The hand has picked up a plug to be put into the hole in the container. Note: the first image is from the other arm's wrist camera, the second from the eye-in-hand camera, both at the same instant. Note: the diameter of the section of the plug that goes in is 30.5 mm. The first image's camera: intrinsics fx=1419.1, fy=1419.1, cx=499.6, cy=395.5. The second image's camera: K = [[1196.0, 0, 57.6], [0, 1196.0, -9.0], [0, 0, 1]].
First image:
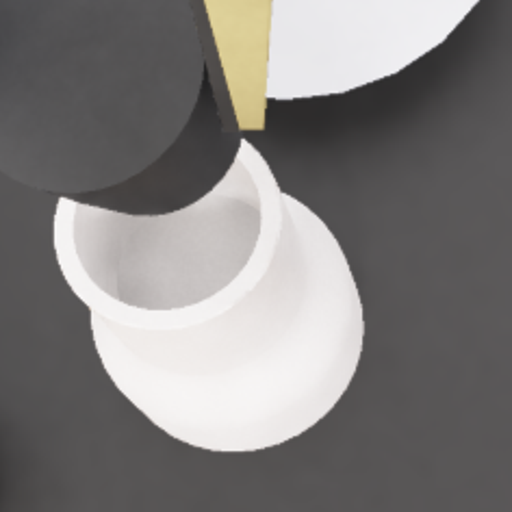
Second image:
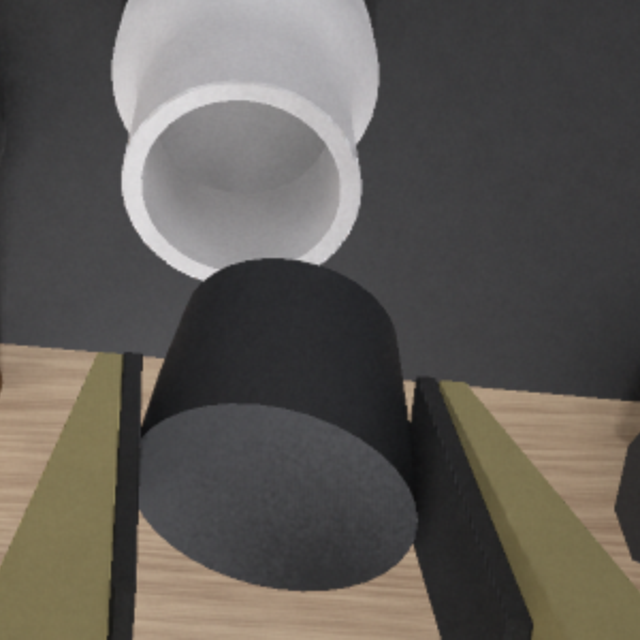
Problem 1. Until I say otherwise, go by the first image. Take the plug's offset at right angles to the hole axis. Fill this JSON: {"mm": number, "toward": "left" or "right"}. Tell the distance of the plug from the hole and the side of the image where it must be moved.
{"mm": 6.9, "toward": "left"}
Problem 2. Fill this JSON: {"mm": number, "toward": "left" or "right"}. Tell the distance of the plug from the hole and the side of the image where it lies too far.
{"mm": 6.9, "toward": "right"}
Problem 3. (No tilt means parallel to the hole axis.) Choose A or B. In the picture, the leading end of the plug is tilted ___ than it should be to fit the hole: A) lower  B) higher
B
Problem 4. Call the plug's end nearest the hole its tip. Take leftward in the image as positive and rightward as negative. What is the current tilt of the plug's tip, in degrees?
-5°
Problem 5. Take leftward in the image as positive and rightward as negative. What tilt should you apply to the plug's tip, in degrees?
5°
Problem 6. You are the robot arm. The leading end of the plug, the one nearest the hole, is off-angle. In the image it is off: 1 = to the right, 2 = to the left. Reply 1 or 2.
1
